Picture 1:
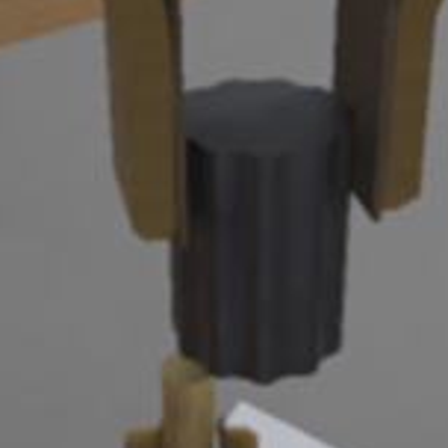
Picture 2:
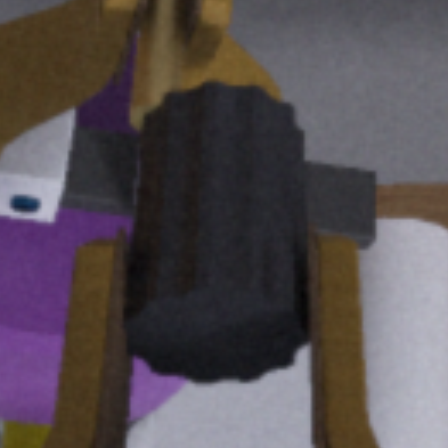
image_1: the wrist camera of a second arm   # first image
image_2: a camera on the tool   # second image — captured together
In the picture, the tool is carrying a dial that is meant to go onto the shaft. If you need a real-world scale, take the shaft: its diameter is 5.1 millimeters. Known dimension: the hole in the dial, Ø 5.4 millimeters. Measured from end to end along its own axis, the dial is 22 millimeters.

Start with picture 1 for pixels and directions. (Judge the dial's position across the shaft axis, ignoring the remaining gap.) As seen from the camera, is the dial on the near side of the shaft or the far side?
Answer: far
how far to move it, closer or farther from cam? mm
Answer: closer, 2.2 mm
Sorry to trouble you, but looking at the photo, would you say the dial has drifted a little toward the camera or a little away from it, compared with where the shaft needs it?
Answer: away
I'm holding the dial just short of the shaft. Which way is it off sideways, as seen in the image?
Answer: Right.
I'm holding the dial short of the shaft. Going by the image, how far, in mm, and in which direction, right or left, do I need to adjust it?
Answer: 6.8 mm, left
